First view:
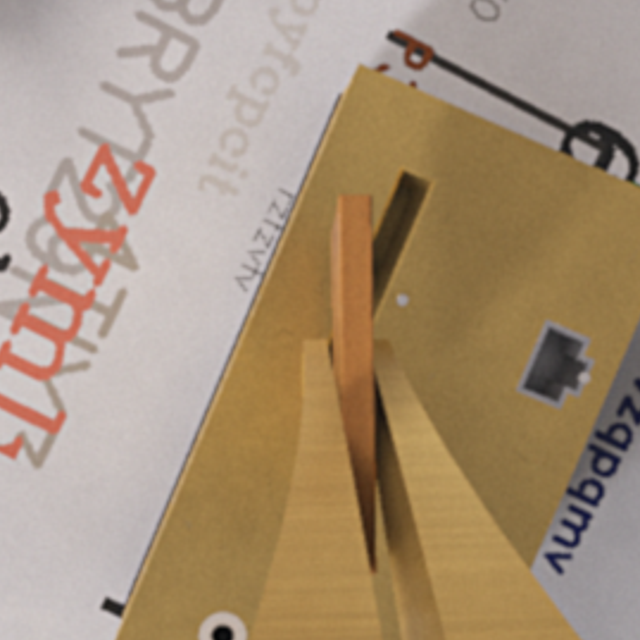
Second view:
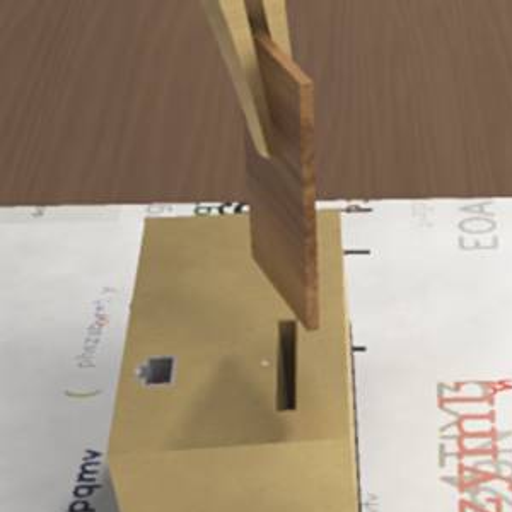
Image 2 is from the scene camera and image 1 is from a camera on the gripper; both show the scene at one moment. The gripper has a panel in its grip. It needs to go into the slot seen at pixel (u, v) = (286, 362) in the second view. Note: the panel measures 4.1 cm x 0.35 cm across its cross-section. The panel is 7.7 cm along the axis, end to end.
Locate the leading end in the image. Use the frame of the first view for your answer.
(343, 357)
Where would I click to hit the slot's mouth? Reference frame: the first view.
(370, 286)
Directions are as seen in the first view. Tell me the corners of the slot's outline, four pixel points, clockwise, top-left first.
(403, 169), (432, 182), (338, 402), (309, 390)
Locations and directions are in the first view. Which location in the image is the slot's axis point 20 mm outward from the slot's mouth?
(381, 289)
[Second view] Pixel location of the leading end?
(284, 292)
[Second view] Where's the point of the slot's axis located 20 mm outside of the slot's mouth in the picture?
(279, 307)
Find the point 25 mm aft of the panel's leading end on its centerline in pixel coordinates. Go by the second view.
(281, 220)
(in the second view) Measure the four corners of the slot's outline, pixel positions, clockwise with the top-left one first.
(277, 320), (295, 318), (295, 408), (275, 410)
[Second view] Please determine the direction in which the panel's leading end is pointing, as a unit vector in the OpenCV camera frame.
[-0.08, 0.75, 0.66]
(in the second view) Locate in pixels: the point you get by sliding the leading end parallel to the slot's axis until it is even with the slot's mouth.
(289, 336)
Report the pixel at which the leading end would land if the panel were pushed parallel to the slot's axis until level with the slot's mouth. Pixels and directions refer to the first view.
(337, 350)
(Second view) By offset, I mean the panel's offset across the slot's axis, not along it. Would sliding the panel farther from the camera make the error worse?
Yes
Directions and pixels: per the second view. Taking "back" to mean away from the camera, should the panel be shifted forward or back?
forward
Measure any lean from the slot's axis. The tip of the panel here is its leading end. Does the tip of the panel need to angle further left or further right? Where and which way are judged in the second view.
Further right
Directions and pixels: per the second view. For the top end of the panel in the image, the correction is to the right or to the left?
left
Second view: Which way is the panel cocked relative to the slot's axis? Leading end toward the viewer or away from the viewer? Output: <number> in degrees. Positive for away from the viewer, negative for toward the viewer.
+1.6
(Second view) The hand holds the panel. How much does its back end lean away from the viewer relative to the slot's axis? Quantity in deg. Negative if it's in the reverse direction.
-1.6
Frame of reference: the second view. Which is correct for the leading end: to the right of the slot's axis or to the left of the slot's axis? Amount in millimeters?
2.0 mm right
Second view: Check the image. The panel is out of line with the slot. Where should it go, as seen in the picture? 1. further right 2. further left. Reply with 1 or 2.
2
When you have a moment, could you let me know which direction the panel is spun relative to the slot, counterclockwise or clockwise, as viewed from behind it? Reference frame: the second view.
Counterclockwise
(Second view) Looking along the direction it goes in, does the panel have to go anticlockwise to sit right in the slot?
No
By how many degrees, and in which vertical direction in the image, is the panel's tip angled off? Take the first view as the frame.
2.6° down
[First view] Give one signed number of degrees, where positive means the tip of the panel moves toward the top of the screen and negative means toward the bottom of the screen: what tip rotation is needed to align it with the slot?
2.6
